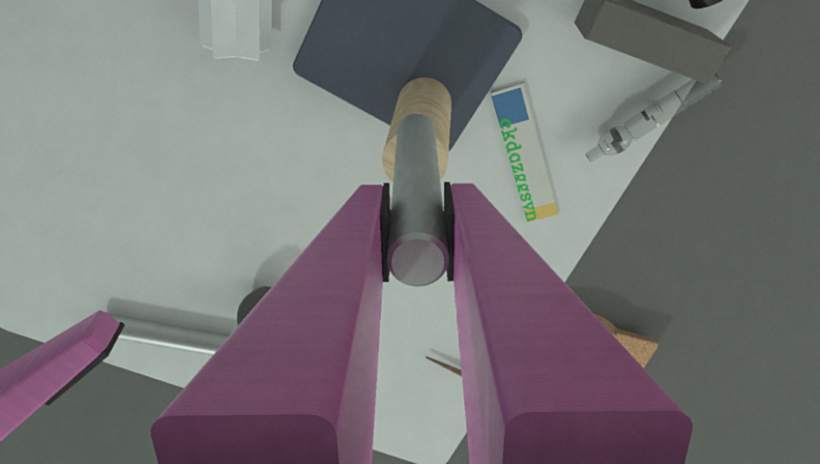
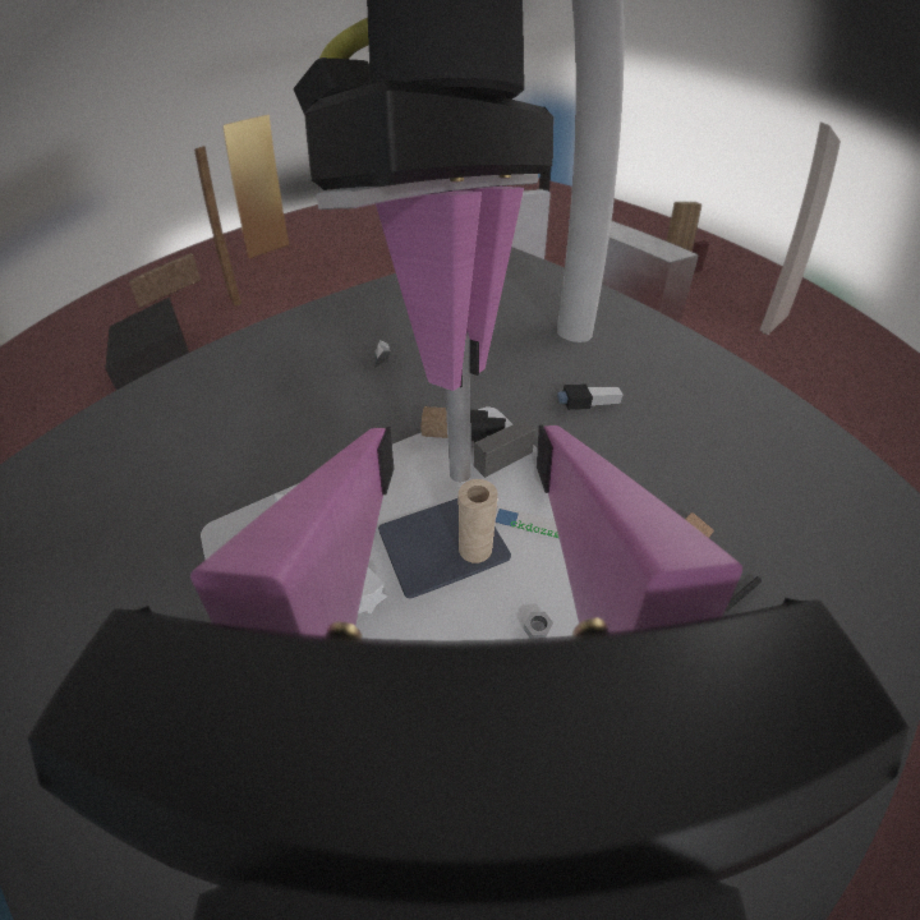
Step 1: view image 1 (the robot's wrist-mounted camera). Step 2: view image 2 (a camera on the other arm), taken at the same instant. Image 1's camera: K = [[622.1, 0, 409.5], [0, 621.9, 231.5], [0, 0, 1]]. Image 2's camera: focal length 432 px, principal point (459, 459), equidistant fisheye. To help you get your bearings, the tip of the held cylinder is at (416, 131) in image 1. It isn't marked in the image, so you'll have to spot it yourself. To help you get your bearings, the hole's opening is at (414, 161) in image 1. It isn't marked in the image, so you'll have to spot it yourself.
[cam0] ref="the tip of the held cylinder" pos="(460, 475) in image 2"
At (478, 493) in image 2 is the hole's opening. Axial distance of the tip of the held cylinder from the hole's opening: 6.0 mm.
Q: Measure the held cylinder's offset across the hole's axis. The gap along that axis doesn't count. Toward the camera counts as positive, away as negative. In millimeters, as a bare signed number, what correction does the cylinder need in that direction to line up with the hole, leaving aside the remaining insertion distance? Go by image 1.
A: -13.7
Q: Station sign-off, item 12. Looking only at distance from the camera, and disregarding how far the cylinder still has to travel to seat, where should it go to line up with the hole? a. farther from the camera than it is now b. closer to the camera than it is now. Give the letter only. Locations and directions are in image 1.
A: a
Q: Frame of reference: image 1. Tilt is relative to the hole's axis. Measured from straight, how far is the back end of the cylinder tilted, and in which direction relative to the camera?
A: 5.5°, toward the camera
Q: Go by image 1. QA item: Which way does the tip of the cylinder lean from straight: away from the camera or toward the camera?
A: The tip leans 5.5° away from the camera.
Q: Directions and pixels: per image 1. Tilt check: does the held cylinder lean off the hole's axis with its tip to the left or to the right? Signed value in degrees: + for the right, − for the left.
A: -3.3
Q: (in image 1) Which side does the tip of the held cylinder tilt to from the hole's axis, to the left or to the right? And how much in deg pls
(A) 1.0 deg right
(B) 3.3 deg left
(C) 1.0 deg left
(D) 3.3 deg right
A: B
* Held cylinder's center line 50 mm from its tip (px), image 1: (416, 187)
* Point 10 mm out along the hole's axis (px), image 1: (412, 173)
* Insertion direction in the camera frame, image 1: [0.08, -0.51, 0.86]
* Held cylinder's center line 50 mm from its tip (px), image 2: (458, 405)
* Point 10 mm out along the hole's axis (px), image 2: (478, 483)
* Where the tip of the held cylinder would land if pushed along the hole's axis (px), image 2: (460, 482)
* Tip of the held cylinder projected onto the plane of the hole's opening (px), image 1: (417, 125)
